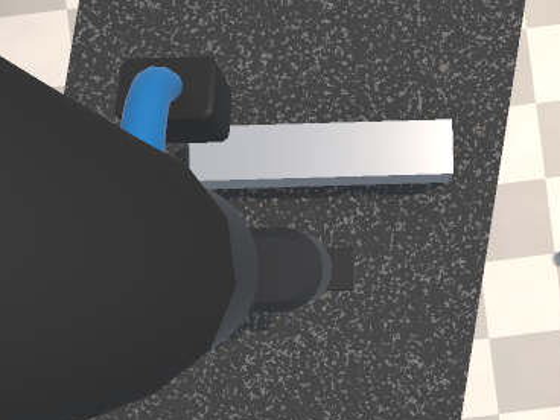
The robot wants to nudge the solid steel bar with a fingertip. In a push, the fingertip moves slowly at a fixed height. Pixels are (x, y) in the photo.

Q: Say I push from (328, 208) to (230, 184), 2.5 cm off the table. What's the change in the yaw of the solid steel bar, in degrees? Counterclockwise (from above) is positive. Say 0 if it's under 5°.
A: 0
